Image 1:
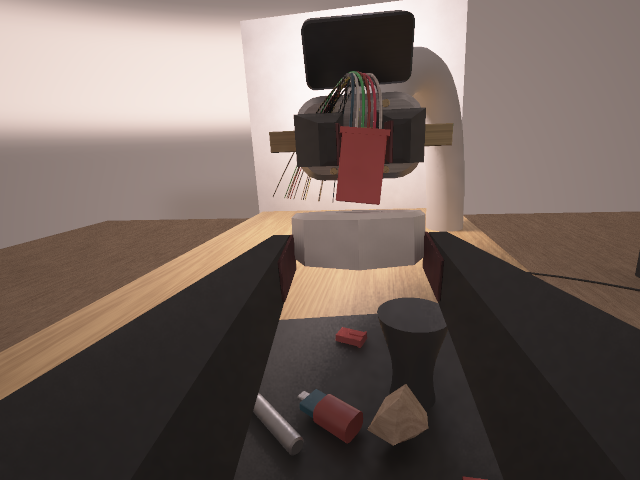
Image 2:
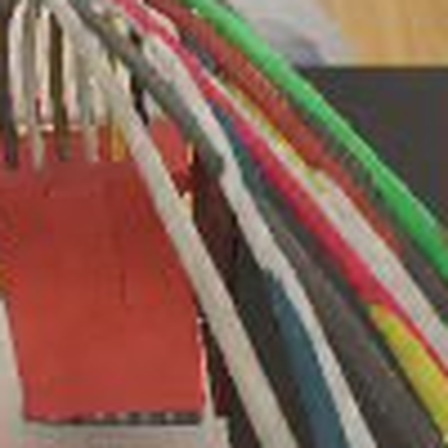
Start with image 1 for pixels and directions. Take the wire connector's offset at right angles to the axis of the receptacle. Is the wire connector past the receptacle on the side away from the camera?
Yes
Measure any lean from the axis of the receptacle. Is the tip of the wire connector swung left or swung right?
It's swung left.
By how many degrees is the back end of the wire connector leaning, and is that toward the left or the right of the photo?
7.1°, toward the right.
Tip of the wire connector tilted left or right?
Left
